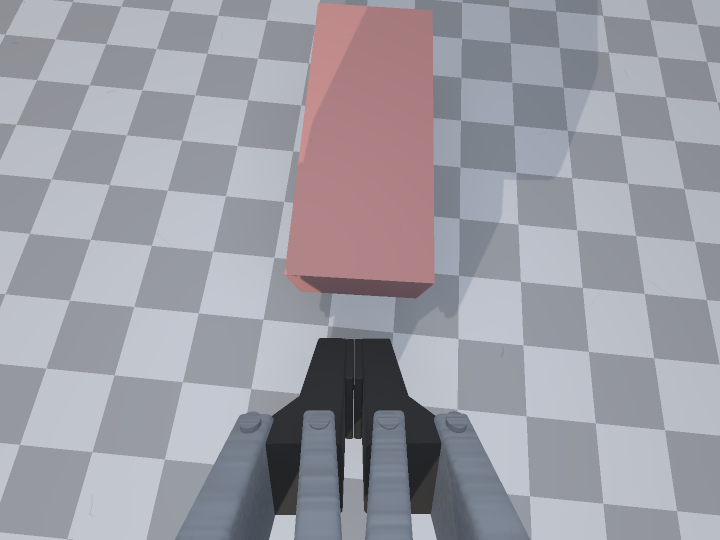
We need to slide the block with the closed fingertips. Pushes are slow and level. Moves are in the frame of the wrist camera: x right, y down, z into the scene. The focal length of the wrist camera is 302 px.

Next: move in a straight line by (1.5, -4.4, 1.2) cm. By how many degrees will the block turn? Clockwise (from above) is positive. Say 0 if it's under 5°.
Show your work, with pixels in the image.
The push goes from (354, 366) to (392, 244).
In the image, it goes mostly up.
The center of mass is at (366, 149). Projected to the push's height, it's at (366, 158).
The push's line passes right of the center of mass.
Pushing up, right of the center of mass, turns it counterclockwise.
Answer: -6

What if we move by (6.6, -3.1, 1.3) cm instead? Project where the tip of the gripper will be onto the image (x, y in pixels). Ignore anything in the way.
(523, 275)

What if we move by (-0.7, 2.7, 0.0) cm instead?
(333, 443)
